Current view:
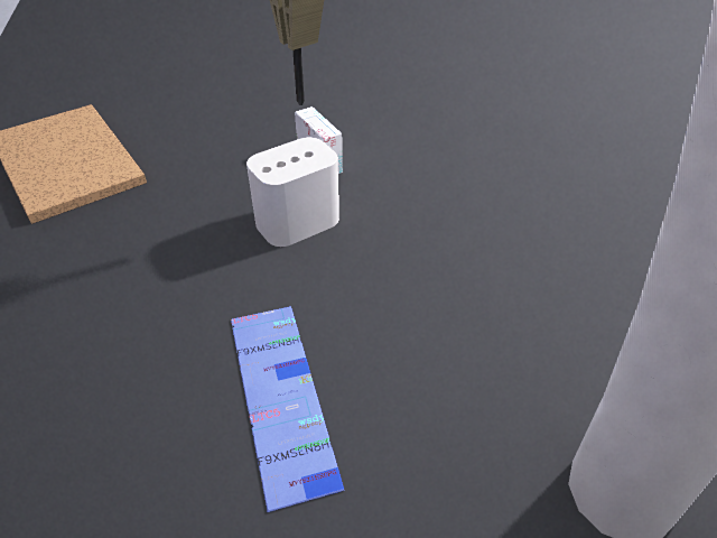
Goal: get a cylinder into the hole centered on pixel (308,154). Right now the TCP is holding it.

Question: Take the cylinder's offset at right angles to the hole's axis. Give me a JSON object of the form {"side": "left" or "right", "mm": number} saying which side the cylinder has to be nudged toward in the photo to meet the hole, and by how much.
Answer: {"side": "right", "mm": 3}

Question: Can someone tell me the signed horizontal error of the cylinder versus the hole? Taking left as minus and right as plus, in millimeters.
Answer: -3 mm

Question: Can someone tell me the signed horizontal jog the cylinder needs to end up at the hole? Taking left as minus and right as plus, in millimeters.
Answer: +3 mm

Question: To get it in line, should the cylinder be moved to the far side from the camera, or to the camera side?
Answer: To the camera side, 5 mm.

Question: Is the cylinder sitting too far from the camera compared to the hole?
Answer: Yes

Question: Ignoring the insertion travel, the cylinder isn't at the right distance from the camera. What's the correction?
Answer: Bring it closer to the camera.
